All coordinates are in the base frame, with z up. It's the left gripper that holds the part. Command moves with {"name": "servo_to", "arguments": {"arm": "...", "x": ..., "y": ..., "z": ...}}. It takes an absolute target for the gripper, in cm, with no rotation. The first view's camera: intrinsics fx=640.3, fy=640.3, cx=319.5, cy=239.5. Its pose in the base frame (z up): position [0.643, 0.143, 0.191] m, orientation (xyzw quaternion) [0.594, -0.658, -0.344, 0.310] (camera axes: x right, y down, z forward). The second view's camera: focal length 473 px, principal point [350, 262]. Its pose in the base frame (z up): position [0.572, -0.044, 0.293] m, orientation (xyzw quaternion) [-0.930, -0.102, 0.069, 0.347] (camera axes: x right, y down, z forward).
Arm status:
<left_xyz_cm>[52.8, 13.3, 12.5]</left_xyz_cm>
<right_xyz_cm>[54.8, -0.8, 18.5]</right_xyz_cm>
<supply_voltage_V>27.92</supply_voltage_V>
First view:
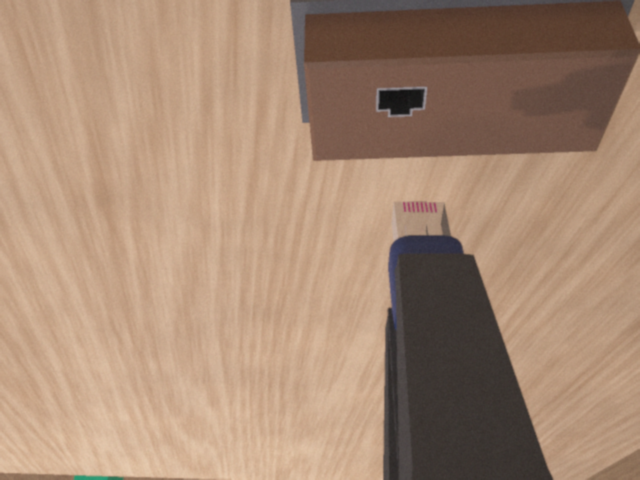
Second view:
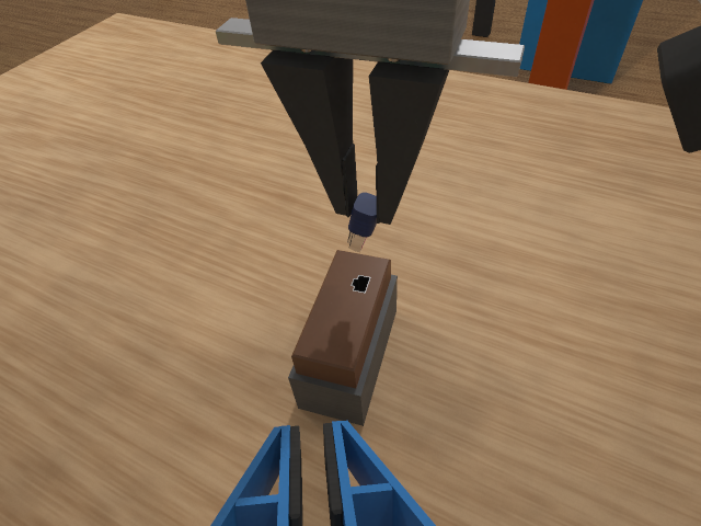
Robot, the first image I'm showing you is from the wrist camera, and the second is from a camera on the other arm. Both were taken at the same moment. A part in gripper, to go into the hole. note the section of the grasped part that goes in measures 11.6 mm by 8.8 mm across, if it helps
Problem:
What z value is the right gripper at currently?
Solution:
18.5
